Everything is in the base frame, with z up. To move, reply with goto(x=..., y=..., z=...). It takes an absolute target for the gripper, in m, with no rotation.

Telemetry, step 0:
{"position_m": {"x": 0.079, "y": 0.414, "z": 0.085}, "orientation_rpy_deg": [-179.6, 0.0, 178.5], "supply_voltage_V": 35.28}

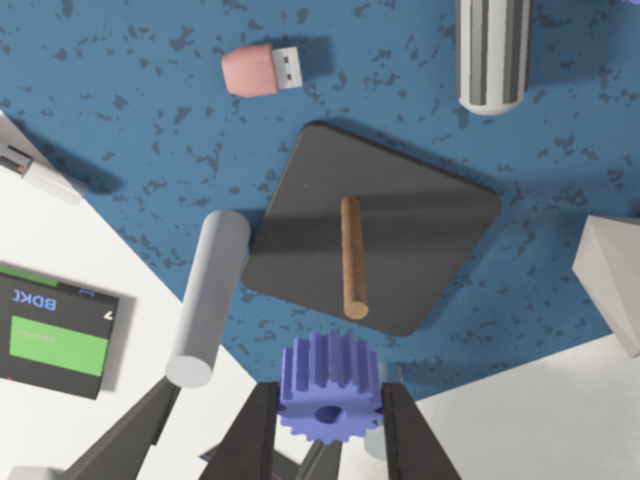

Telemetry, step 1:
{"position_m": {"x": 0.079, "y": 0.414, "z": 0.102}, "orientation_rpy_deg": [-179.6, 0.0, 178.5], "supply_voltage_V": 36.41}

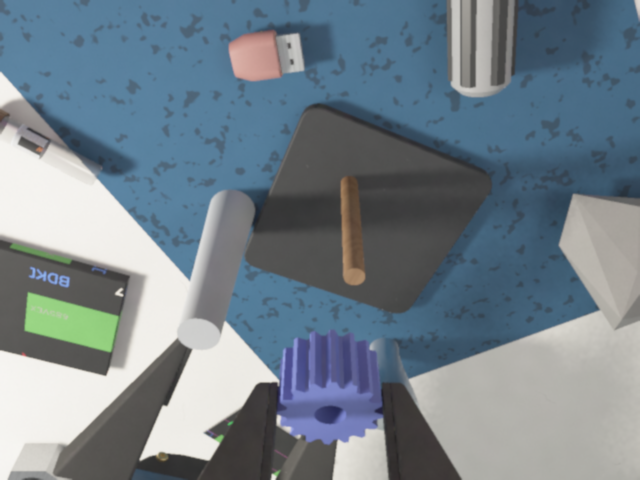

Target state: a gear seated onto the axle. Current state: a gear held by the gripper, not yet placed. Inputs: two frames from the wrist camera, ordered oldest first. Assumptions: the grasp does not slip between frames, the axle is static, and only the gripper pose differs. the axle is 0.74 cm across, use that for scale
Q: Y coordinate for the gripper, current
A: 0.414
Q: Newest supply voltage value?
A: 36.41 V
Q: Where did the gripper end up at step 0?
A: {"x": 0.079, "y": 0.414, "z": 0.085}
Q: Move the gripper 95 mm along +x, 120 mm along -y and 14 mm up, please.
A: goto(x=0.174, y=0.294, z=0.116)
